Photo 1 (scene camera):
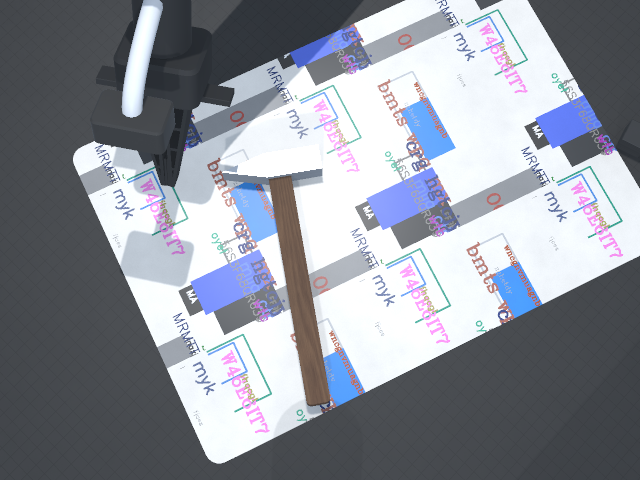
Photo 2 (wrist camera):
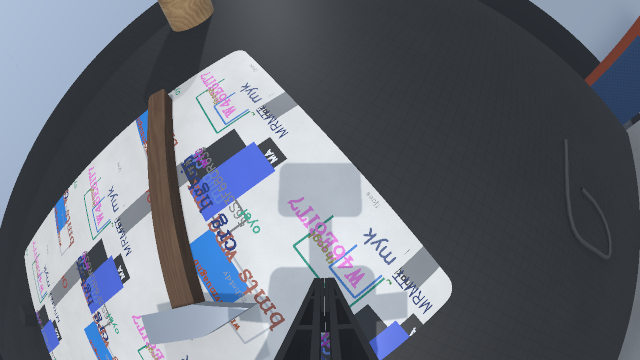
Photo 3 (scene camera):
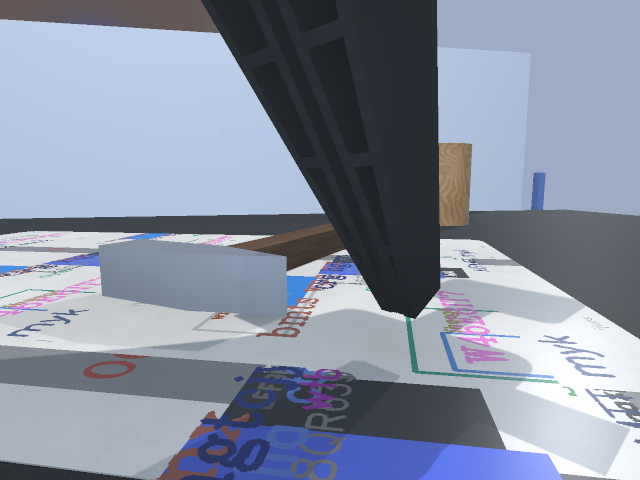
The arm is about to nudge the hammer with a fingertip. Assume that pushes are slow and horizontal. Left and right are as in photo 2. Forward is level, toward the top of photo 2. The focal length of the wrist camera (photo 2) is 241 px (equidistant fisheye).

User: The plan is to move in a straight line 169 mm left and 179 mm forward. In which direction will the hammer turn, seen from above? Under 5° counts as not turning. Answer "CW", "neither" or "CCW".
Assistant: neither
